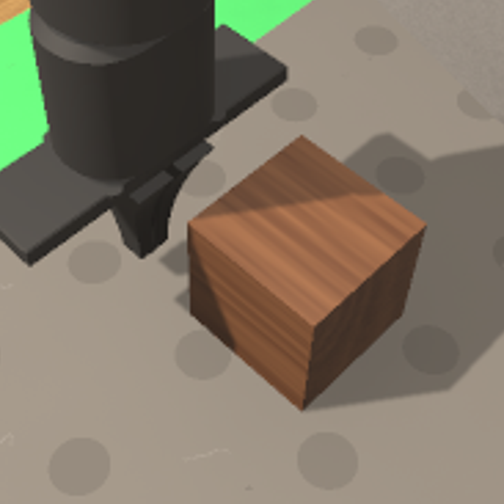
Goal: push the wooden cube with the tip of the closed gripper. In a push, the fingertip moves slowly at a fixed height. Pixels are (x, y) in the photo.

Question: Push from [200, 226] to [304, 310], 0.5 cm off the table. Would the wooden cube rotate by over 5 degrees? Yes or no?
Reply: No
